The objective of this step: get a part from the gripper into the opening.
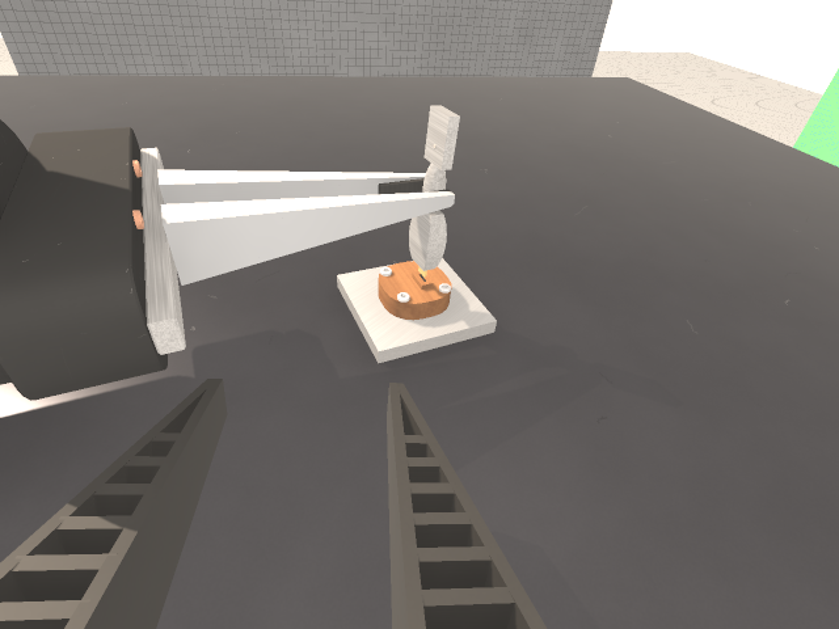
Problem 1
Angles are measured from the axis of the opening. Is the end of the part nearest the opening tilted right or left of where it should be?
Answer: left

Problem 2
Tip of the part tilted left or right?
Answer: Left

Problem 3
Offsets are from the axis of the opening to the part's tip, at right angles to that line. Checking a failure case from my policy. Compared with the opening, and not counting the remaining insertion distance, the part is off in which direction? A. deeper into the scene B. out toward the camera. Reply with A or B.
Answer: B

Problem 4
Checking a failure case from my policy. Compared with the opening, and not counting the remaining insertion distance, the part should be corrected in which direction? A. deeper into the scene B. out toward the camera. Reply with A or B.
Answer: A

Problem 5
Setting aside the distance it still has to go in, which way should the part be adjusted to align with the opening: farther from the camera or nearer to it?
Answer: Farther
